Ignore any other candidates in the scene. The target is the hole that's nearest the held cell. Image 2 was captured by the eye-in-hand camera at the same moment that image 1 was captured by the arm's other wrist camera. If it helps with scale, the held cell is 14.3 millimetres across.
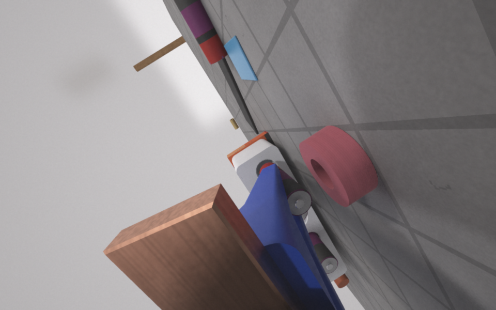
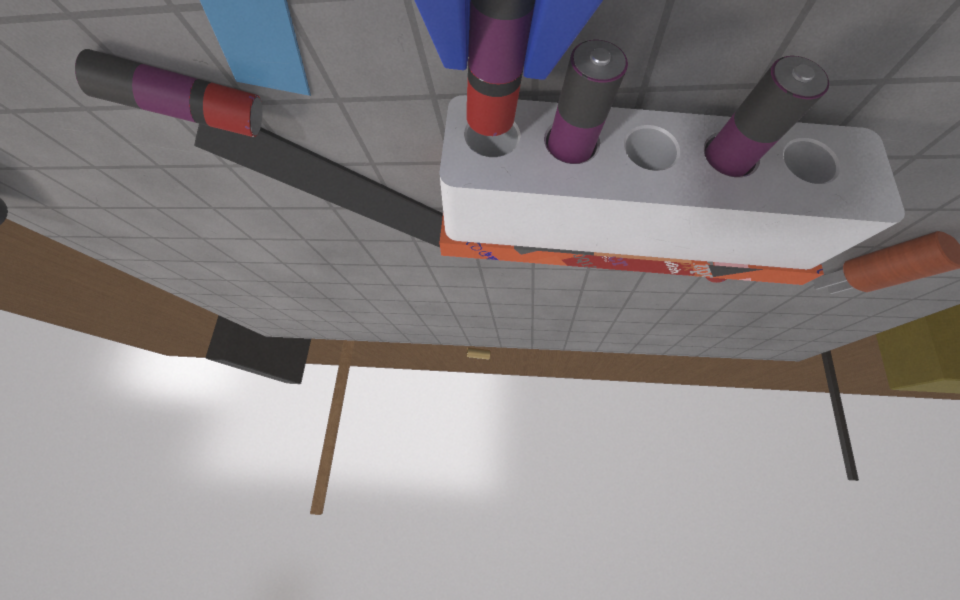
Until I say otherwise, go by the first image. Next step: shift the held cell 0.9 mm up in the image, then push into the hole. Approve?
No. That move goes the wrong way. Shift the held cell 0.9 mm down in the image. Then guide it straight in.
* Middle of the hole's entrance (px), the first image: (267, 170)
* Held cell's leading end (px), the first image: (269, 171)
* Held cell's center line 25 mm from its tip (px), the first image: (281, 184)
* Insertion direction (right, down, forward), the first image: [-0.17, -0.22, 0.96]
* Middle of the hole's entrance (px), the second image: (492, 134)
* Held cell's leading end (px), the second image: (490, 118)
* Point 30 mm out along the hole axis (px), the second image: (499, 46)
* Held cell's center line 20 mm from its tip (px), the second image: (496, 57)
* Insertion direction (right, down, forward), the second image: [-0.03, 0.34, 0.94]
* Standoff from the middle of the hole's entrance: 6.6 mm
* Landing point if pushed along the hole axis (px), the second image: (489, 134)
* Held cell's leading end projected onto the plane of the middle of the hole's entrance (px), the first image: (266, 169)
